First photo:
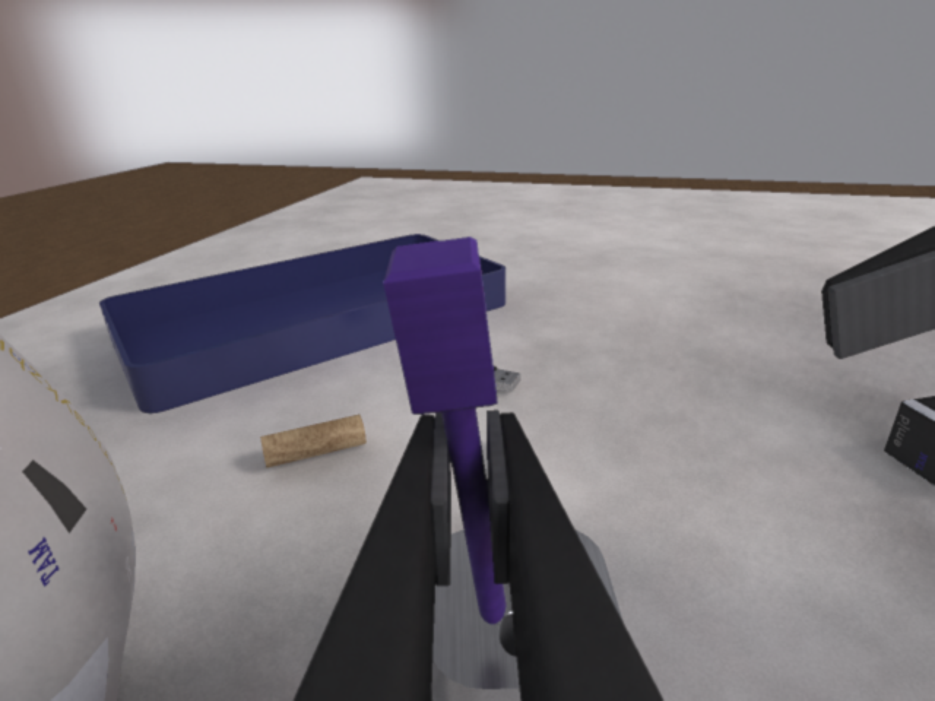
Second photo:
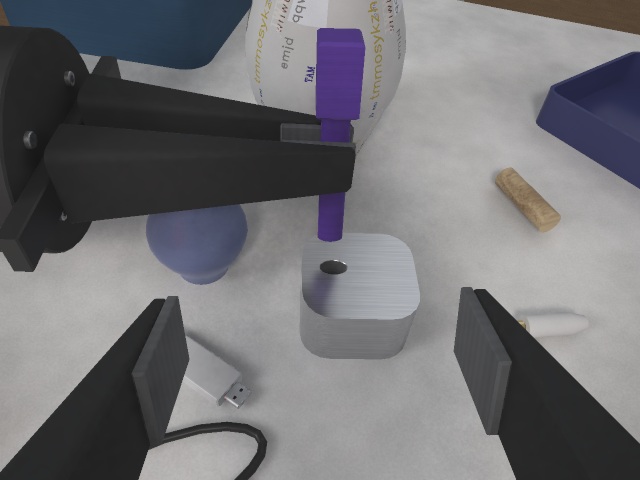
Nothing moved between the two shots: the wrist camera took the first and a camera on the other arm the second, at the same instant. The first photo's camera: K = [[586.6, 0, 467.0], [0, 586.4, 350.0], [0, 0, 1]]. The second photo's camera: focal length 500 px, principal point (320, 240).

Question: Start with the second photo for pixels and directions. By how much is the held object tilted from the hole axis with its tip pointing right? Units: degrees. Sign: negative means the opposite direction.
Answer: 3

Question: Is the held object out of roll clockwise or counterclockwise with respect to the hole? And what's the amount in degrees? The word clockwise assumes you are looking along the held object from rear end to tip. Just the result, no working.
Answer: 0 deg

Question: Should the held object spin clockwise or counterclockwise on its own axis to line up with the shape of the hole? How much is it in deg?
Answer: 0 deg

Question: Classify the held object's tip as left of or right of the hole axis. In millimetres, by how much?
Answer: left, 2.8 mm

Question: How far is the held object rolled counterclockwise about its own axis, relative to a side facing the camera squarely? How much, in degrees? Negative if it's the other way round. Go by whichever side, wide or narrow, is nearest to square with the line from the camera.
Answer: 4

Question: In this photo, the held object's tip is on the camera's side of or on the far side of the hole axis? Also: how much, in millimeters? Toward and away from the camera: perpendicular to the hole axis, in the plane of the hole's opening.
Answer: far side, 4.8 mm

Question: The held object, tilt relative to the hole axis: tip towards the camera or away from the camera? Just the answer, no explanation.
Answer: towards
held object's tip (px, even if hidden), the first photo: (492, 605)
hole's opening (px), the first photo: (515, 633)
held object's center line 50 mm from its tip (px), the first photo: (458, 405)
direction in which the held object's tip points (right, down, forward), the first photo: [0.13, 0.87, 0.47]
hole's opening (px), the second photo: (333, 267)
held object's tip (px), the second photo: (329, 237)
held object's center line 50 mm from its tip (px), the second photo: (336, 119)
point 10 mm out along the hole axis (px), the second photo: (335, 250)
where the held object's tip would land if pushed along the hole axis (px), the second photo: (327, 257)
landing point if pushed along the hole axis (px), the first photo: (492, 643)
